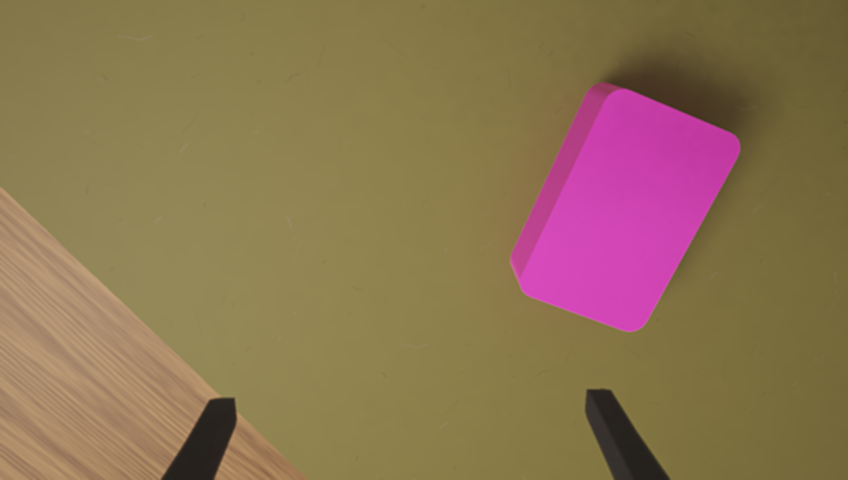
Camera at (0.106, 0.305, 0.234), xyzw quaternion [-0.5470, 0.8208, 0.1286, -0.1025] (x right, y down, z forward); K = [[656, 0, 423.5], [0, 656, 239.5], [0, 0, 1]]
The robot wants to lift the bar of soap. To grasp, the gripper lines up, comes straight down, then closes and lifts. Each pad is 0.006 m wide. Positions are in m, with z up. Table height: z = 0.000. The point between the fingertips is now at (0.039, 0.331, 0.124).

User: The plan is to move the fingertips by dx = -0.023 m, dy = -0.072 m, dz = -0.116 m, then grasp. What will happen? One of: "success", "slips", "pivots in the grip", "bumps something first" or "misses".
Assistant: success

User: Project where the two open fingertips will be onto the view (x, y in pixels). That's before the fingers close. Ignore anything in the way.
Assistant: (522, 209) and (708, 206)

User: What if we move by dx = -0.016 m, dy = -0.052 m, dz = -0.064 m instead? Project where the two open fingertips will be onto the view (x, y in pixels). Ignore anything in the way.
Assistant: (478, 261) and (713, 257)

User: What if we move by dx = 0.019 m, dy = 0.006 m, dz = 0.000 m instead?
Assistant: (157, 339) and (522, 331)
